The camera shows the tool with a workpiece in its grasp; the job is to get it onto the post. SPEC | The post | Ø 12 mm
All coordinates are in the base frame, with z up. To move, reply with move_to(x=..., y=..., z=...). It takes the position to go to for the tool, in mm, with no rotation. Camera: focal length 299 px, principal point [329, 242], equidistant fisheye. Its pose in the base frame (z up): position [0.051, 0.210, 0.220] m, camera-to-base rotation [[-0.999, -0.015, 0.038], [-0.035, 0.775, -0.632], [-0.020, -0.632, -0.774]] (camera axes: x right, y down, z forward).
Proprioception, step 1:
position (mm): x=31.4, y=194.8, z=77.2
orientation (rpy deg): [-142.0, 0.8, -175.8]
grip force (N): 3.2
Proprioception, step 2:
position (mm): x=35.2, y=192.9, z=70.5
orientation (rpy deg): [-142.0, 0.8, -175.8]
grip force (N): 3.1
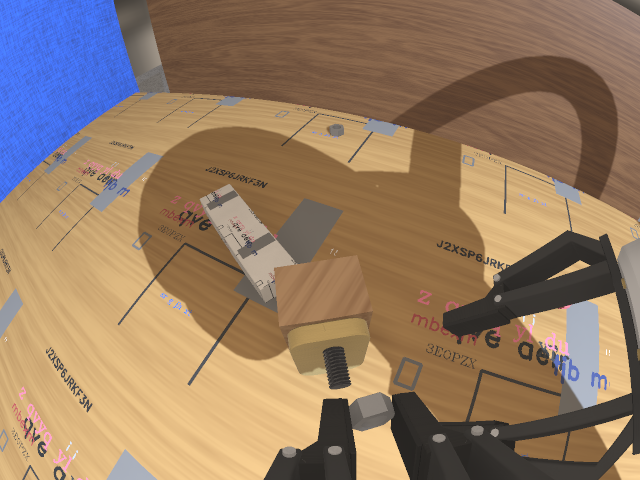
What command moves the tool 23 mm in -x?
move_to(x=12.2, y=192.9, z=70.5)
